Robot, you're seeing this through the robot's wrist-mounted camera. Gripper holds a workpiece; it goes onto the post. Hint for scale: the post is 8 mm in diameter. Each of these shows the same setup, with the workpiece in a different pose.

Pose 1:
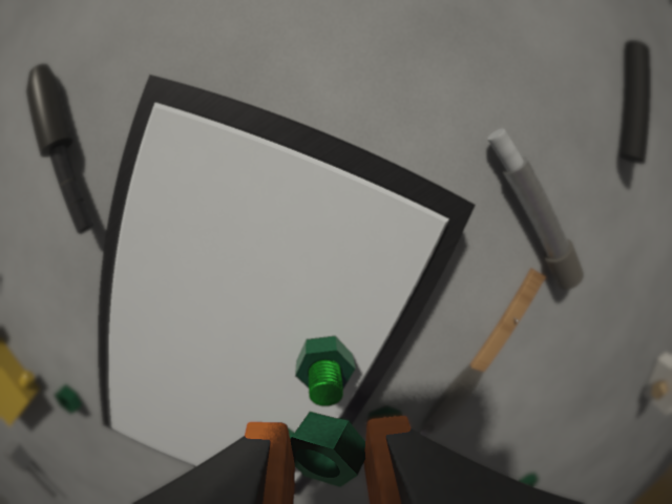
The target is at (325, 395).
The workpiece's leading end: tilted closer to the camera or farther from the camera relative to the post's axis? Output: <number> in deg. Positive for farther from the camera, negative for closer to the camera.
-3

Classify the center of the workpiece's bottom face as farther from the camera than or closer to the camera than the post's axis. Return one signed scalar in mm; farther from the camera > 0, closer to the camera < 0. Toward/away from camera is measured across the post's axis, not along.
-1.1

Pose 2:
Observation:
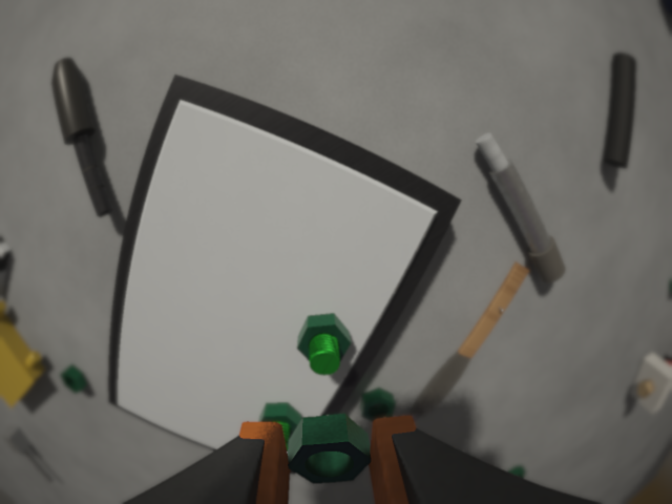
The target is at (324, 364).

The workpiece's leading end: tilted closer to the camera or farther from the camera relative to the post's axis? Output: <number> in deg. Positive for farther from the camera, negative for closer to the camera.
0

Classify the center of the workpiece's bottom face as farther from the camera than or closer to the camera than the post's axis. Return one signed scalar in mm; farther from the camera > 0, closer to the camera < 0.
0.0

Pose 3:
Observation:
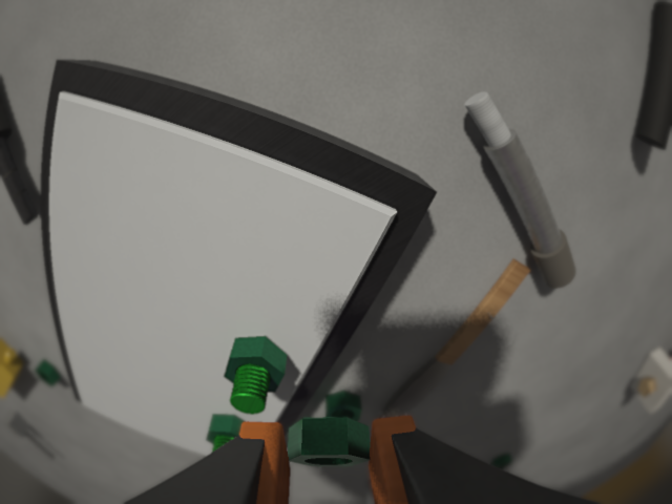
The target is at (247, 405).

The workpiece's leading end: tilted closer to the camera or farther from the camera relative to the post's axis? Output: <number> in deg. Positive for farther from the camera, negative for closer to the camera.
-14

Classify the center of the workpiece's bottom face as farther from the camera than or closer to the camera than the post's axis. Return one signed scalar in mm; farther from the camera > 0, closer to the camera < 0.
-5.5

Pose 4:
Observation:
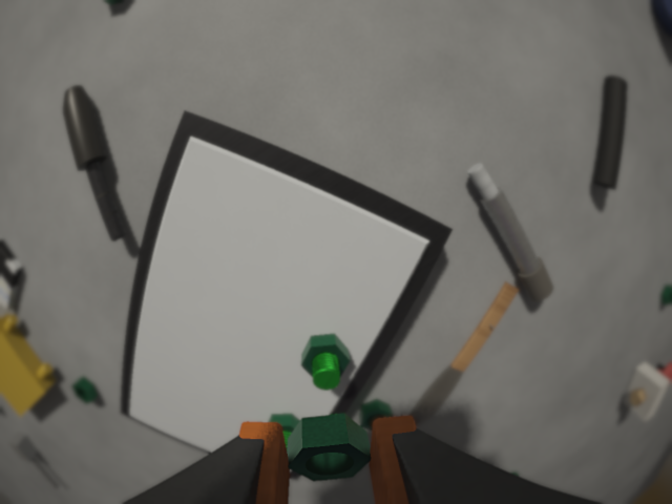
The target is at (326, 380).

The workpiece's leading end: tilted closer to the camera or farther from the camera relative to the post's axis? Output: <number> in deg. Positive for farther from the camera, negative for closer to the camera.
-6

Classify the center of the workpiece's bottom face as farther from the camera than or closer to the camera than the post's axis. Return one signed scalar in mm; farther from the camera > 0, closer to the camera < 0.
-9.0

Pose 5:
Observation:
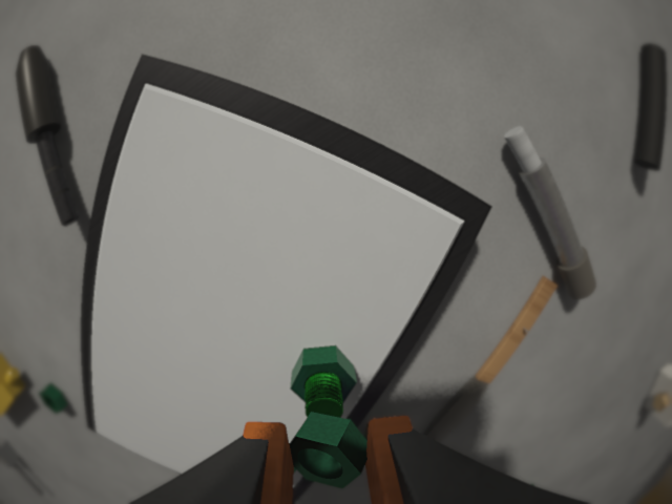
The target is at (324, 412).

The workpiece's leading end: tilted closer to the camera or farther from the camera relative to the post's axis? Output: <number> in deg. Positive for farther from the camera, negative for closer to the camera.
2

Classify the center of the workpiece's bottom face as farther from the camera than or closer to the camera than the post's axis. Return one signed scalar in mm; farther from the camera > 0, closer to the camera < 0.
1.1

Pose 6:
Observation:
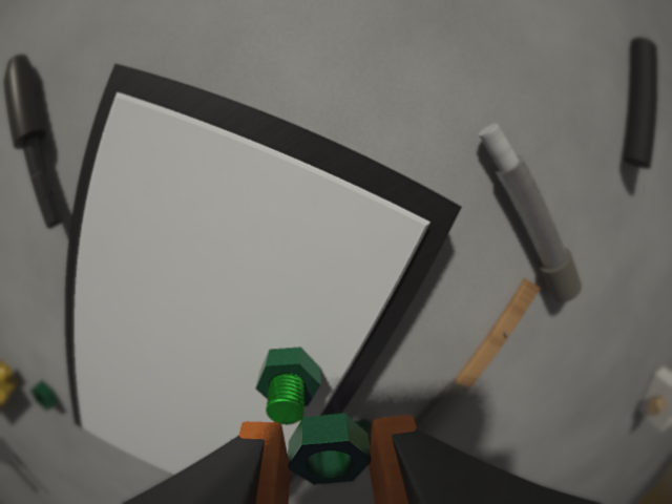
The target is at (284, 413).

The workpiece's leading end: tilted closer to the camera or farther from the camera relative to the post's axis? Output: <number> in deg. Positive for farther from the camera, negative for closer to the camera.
1

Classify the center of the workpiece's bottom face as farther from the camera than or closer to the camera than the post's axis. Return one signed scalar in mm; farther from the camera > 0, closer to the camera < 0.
0.1

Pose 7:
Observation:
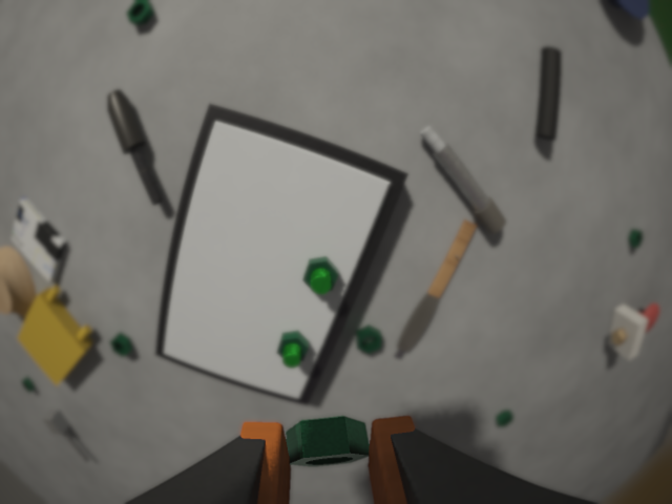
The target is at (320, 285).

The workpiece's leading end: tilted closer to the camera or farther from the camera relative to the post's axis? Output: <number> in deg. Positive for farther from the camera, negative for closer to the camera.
-27

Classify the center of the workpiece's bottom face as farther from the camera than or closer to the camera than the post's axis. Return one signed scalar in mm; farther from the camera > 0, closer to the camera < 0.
0.0

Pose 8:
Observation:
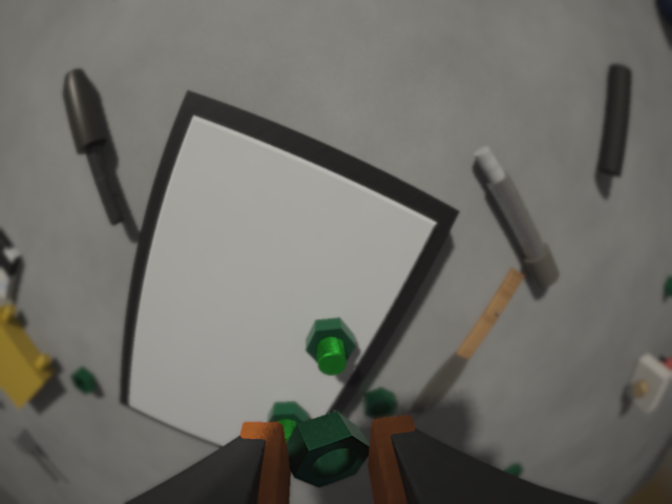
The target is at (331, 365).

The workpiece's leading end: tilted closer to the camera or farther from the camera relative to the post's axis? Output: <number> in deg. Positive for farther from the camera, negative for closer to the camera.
0

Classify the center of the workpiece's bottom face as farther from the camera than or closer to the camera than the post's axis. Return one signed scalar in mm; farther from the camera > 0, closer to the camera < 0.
-4.0
